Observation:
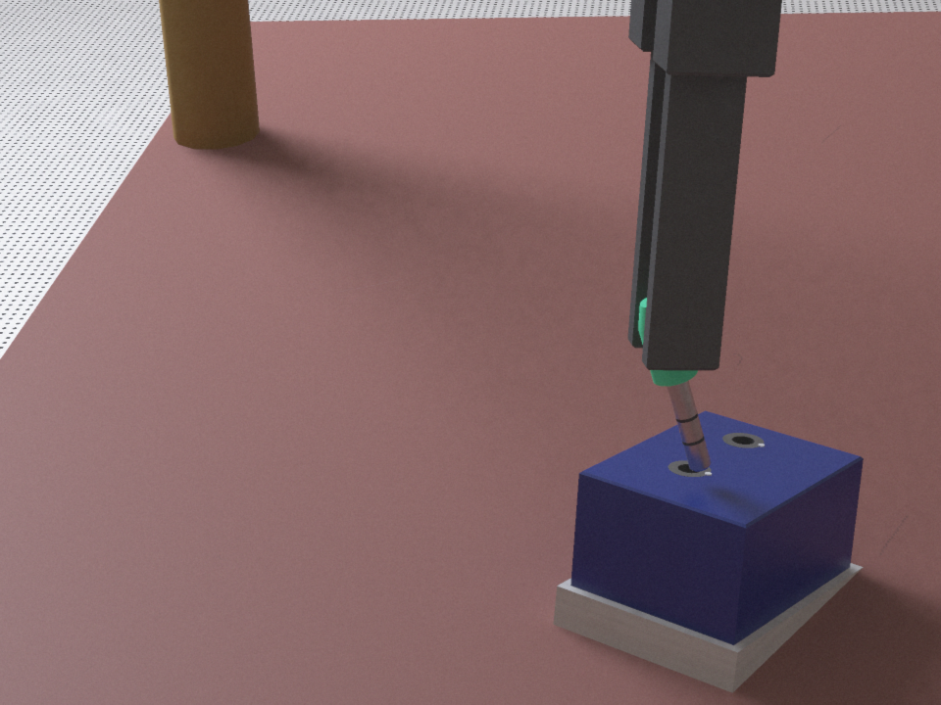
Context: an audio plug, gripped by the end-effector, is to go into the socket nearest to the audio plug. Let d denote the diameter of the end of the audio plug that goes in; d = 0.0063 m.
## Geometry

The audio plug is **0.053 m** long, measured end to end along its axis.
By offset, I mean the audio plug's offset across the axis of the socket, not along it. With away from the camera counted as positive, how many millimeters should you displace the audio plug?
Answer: 10 mm
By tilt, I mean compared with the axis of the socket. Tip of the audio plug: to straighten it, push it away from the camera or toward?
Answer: Toward
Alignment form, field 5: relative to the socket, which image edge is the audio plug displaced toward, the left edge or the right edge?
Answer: Right edge
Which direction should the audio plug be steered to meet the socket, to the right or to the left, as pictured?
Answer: It should be steered to the left.
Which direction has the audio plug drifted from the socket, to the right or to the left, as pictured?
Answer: It has drifted to the right.
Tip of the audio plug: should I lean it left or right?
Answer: Left.
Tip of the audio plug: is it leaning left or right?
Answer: Right.
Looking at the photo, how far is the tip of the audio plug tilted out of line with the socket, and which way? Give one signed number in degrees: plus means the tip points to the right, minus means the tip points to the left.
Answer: 19°
